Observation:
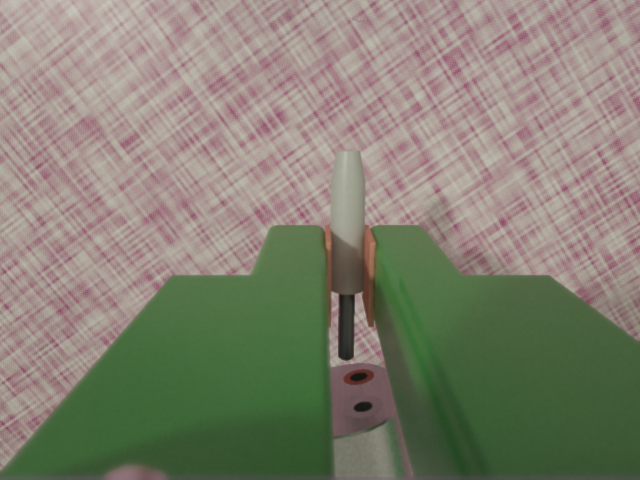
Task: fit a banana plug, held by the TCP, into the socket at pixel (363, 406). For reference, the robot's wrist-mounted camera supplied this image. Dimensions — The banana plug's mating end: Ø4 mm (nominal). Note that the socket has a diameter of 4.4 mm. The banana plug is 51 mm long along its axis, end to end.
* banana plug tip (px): (345, 358)
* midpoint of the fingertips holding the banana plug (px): (346, 262)
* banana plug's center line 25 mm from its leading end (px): (347, 261)
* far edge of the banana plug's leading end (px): (345, 355)
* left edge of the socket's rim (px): (353, 408)
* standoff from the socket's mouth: 6.2 mm
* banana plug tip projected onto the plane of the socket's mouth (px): (350, 380)
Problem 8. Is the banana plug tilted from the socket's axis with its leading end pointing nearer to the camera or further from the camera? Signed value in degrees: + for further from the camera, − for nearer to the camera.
1
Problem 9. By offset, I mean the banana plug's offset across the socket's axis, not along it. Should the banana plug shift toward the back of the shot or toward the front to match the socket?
Toward the front
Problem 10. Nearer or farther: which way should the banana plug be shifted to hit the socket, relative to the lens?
Nearer
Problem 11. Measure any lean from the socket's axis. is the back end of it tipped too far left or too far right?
right
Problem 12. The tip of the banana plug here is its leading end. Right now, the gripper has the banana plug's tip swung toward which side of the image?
Left
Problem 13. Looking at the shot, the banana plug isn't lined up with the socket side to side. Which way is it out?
Left
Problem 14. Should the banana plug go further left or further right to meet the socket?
right
